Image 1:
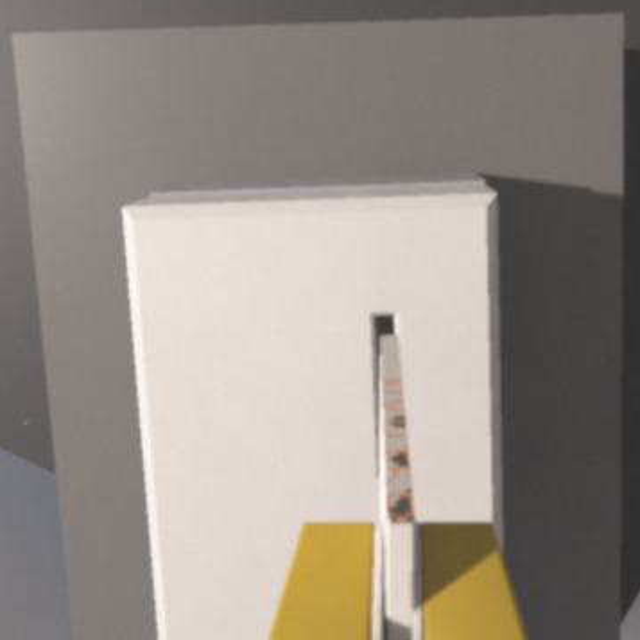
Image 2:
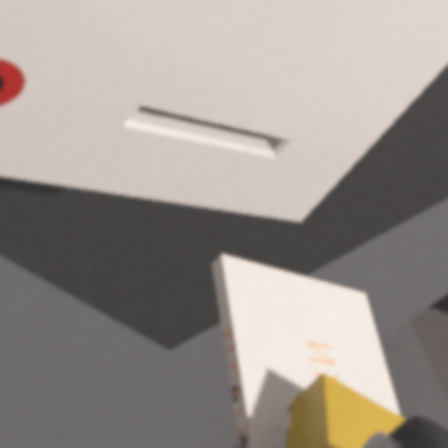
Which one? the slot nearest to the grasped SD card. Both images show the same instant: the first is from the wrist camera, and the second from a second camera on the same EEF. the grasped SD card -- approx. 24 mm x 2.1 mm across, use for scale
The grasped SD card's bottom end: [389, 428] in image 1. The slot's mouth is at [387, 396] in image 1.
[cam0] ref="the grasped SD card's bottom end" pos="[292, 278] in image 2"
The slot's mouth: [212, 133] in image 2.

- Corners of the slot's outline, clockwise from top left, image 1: [374, 316], [394, 315], [400, 474], [380, 474]
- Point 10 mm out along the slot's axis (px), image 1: [388, 423]
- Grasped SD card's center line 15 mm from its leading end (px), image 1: [393, 511]
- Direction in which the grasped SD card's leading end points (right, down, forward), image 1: [-0.04, -0.28, 0.96]
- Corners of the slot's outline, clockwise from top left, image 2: [141, 109], [285, 142], [274, 154], [130, 123]
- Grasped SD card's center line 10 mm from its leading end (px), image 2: [307, 343]
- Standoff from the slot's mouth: 0.0247 m
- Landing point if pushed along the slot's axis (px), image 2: [242, 141]
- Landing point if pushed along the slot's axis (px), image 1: [387, 361]
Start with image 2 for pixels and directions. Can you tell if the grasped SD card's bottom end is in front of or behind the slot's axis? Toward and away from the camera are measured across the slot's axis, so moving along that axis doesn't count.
Behind
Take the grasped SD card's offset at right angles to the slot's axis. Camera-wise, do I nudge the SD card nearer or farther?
nearer
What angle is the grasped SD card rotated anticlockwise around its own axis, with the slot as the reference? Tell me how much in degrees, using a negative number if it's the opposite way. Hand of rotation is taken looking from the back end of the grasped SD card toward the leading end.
-1.9
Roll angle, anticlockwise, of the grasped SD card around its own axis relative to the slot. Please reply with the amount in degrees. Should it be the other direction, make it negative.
-1.9
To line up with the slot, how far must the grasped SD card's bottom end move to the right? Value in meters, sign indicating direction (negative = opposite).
-0.0037
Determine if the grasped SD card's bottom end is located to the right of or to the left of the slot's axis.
Right
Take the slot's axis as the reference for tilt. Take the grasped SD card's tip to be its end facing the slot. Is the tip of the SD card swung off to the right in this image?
Yes.
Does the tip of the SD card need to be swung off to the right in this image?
No.
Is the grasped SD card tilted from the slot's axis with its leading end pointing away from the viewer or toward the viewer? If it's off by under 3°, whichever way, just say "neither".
Away
